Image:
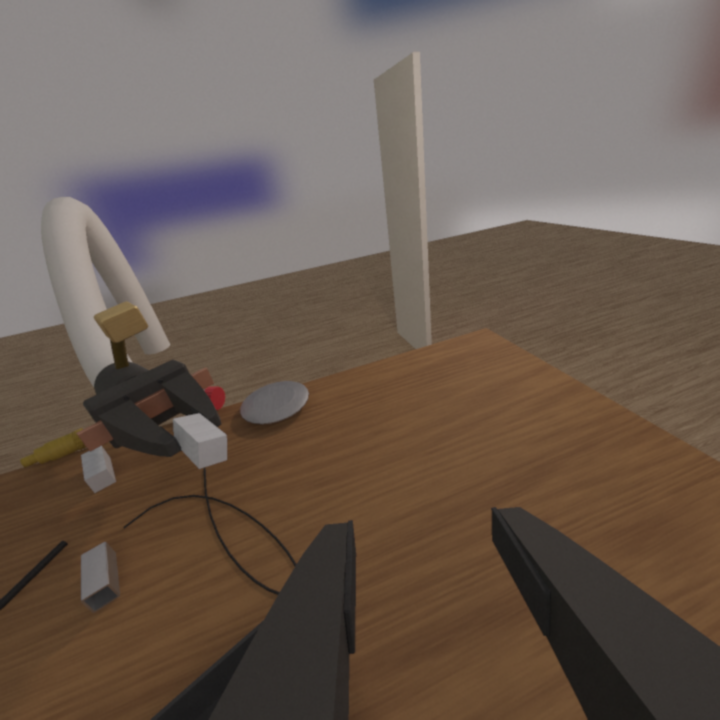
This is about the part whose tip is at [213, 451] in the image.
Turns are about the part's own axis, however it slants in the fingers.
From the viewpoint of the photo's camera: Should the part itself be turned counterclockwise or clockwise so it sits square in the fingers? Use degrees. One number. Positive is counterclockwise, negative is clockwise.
21
